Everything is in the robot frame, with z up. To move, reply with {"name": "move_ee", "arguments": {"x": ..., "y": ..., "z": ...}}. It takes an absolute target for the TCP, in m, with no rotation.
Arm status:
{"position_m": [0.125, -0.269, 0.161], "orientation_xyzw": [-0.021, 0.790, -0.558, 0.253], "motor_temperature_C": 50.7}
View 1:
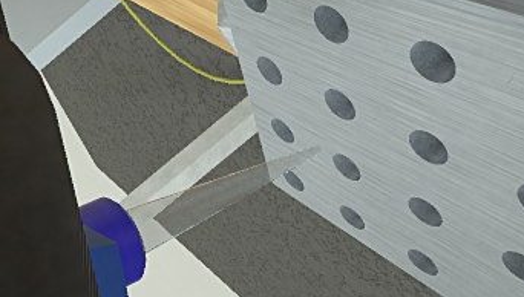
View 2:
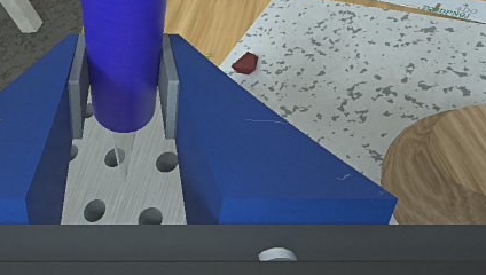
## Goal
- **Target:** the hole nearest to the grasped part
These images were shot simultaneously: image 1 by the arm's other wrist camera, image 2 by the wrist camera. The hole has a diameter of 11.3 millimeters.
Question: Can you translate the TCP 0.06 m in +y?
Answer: {"name": "move_ee", "arguments": {"x": 0.125, "y": -0.209, "z": 0.161}}

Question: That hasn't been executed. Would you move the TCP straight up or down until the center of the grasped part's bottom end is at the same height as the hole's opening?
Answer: {"name": "move_ee", "arguments": {"x": 0.125, "y": -0.269, "z": 0.130}}
